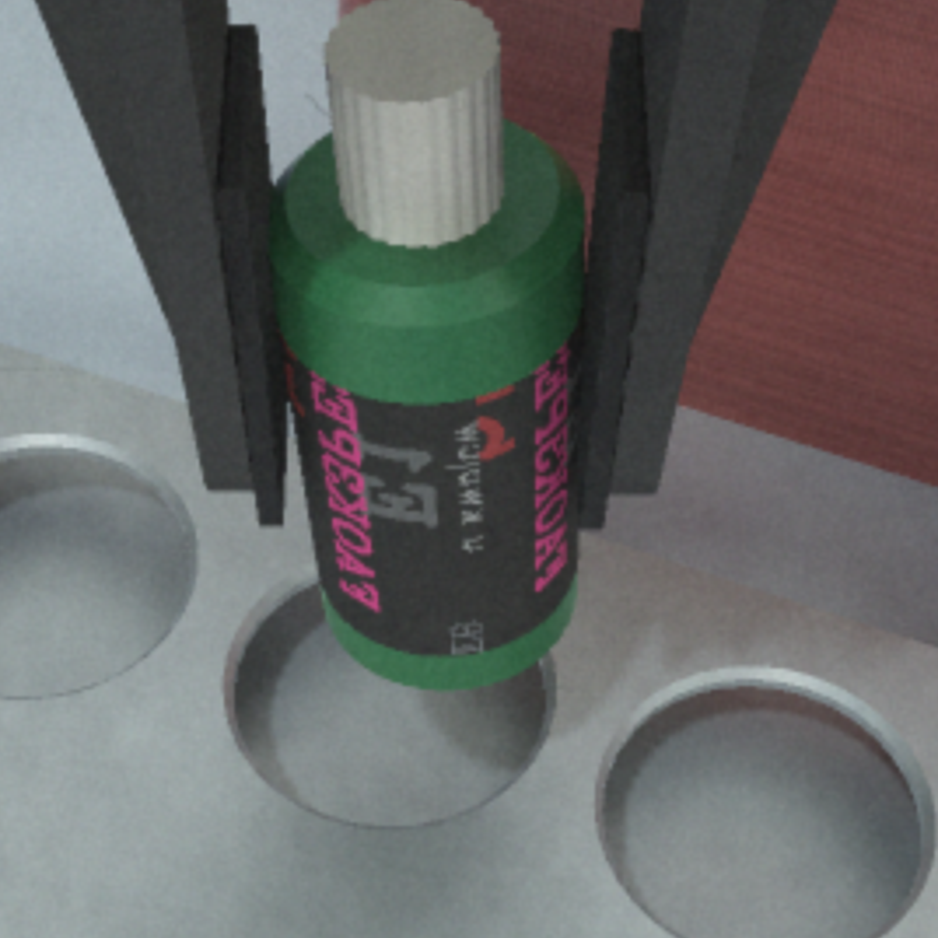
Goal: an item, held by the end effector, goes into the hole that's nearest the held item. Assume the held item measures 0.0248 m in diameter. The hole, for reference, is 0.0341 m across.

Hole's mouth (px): (390, 683)
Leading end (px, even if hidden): (450, 601)
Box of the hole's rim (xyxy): [232, 554, 547, 821]
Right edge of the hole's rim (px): (547, 687)
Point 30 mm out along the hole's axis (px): (391, 506)
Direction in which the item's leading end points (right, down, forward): [0.05, 0.50, 0.86]
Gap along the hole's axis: 19 mm
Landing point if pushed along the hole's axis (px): (445, 703)
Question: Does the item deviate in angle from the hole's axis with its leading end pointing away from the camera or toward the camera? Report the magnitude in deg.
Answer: Toward, 4°
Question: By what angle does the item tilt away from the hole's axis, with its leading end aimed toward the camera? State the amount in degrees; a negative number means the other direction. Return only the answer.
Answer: +4
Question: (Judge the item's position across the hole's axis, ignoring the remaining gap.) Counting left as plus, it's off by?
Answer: -6 mm
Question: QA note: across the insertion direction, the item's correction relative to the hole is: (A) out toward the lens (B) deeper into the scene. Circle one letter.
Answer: B
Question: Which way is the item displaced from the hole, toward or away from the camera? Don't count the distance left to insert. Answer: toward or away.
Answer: toward
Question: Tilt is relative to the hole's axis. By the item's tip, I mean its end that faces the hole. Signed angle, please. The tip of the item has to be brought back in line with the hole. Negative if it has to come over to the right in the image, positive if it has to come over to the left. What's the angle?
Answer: 5°
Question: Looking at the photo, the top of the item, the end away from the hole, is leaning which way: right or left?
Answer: left
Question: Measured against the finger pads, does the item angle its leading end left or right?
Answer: Right
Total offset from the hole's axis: 6 mm
